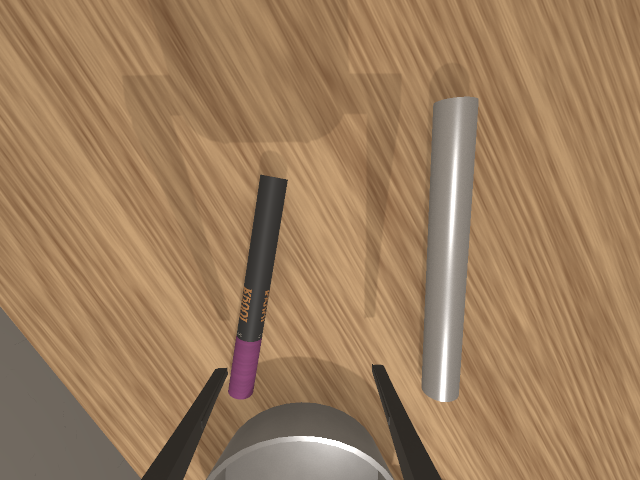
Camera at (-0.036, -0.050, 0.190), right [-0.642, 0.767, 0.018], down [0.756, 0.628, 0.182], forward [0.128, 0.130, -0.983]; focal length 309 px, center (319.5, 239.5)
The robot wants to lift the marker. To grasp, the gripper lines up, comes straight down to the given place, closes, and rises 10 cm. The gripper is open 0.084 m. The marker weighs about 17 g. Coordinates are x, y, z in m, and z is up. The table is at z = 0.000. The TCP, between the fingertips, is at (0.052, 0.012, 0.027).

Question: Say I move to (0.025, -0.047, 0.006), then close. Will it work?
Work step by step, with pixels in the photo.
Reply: Open fingertips: (184, 264) and (322, 262)
Their height above the table: 0.006 m
Way in: clear.
The fingers overlap it by 0.010 m from their tips.
Width at the pads: 0.016 m
Once gripped, the pads press on it about 5° from head-on.
Weight: about 17 g
Center of mass: (256, 291), 0.018 m horizontally from the middle of where it's gripped
The pads can hold that.
Answer: Yes.

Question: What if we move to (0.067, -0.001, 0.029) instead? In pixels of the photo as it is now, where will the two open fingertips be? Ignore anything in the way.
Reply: (192, 379) and (337, 376)

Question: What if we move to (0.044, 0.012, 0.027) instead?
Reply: (235, 361) and (380, 358)

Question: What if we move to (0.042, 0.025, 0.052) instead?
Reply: (246, 402) and (412, 398)

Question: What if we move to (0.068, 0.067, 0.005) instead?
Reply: (287, 414) and (410, 411)

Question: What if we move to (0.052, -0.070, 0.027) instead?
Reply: (107, 285) and (261, 282)
